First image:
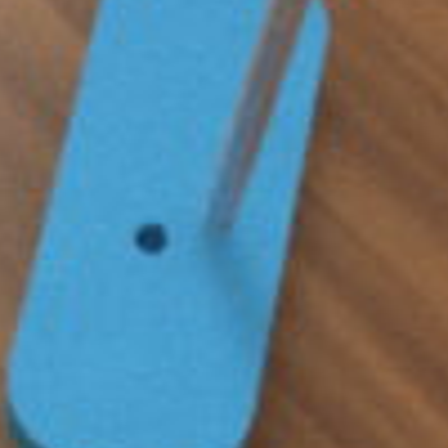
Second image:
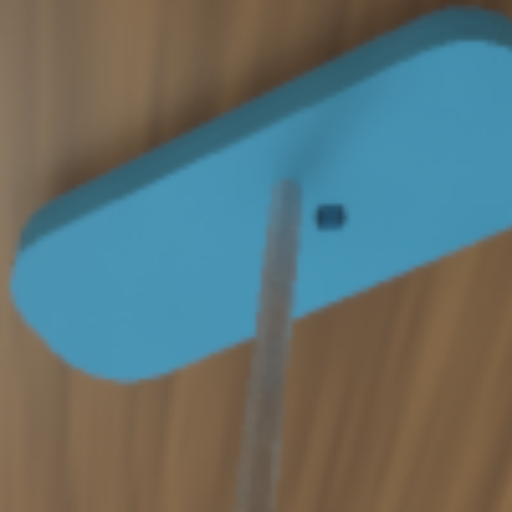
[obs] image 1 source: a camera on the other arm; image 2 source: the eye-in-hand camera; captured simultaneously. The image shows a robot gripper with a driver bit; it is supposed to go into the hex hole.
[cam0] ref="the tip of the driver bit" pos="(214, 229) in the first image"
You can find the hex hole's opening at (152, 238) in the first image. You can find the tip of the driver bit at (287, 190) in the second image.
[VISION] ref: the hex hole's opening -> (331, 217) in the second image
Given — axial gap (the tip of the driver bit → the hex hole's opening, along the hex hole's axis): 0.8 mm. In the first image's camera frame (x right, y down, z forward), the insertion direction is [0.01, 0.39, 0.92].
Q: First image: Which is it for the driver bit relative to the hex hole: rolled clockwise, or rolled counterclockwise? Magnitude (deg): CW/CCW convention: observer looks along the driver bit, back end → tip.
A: Unclear from this view: somewhere between 44 degrees clockwise and 8 degrees clockwise. I'd look again from closer, or from another side.
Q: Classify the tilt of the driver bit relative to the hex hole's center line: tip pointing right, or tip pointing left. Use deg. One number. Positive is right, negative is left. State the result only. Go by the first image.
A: -3
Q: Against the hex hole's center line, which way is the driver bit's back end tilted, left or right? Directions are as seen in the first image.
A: Right
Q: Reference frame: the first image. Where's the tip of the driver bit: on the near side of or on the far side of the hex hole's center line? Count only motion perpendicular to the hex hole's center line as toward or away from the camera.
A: Far side
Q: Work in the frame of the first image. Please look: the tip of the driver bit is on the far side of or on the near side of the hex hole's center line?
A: Far side
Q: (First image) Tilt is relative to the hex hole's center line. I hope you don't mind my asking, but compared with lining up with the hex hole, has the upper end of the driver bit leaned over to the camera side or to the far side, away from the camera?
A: Far side
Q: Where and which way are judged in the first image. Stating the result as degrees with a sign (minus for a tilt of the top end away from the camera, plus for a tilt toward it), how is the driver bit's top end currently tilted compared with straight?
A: -3°
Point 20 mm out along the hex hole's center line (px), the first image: (174, 126)
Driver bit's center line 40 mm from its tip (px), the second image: (261, 445)
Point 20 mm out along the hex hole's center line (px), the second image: (335, 334)
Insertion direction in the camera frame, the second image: [-0.01, -0.74, 0.67]
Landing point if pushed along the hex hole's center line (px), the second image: (287, 186)
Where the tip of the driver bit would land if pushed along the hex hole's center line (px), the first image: (213, 233)
